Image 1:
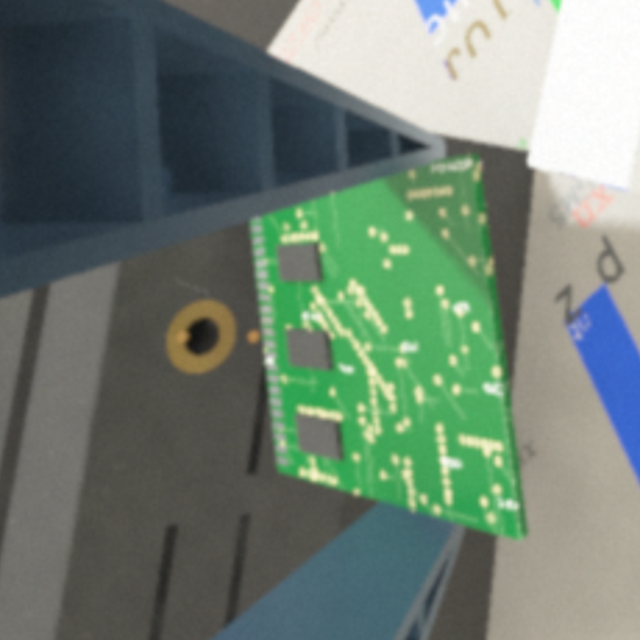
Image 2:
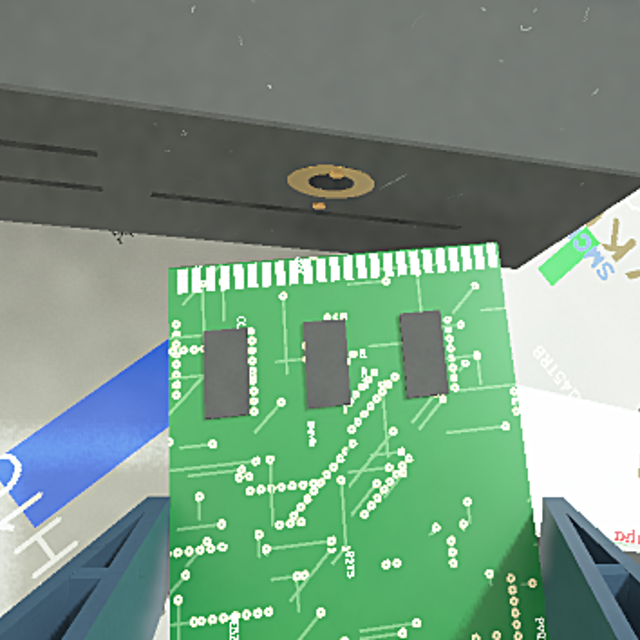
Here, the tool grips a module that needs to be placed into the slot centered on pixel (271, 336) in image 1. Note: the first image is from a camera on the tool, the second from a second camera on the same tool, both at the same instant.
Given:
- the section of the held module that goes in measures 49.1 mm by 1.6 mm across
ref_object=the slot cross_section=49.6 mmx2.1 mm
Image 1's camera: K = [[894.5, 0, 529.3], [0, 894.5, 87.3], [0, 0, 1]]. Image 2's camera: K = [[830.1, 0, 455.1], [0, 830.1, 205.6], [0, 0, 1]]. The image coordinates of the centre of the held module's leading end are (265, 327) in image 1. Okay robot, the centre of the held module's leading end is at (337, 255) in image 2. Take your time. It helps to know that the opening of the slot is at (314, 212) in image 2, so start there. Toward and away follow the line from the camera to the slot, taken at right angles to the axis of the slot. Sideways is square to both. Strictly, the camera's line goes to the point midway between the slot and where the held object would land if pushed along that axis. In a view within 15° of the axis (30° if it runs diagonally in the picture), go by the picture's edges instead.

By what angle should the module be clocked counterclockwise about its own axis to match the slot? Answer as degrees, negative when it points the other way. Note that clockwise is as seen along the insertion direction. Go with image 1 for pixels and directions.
-13
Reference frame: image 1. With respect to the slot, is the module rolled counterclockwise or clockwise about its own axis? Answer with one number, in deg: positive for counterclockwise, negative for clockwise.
13
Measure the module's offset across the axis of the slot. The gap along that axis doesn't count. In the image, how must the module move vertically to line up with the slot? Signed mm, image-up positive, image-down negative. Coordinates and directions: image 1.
-1.1 mm
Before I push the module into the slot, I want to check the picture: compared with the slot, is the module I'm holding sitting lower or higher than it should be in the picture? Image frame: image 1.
higher
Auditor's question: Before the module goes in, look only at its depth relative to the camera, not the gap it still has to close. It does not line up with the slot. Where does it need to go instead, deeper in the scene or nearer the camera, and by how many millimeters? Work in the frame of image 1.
Deeper in the scene, 6.8 mm
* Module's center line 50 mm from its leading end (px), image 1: (444, 339)
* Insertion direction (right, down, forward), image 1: [-0.69, 0.04, 0.72]
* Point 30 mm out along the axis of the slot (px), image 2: (303, 402)
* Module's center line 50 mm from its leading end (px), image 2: (363, 618)
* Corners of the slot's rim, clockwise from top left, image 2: (151, 192), (462, 226), (457, 230), (151, 197)
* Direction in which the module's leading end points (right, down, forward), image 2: [-0.11, -0.94, 0.31]
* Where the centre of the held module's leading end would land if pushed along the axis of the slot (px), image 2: (340, 201)
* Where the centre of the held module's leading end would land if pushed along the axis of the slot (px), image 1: (242, 320)
